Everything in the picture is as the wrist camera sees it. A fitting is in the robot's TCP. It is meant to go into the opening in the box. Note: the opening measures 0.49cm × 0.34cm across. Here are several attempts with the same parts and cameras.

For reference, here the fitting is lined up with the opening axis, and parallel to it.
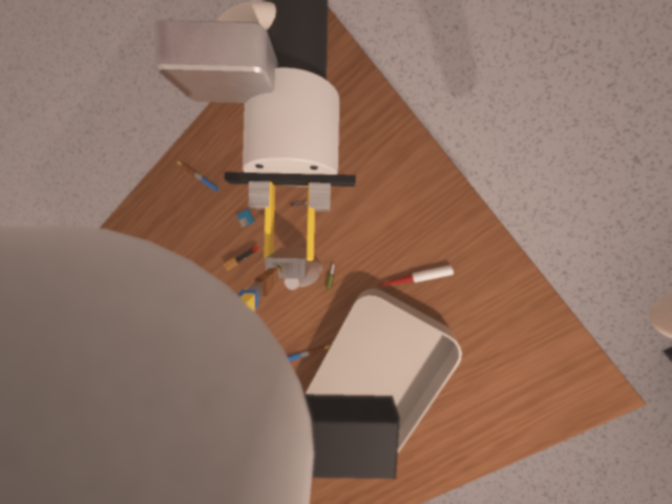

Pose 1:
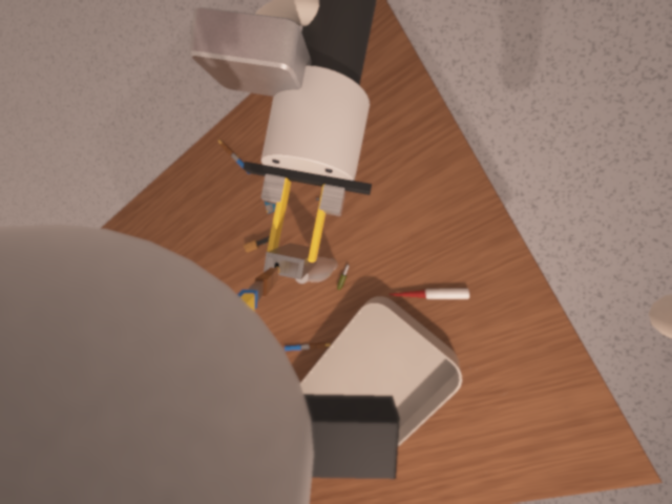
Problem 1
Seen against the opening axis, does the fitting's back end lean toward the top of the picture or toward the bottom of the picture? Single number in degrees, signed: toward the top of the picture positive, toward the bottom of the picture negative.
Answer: 0
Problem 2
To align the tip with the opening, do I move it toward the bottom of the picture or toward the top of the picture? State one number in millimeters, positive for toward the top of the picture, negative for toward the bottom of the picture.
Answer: 2.0
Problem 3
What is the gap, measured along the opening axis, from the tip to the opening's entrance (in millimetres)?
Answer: 3.3 mm
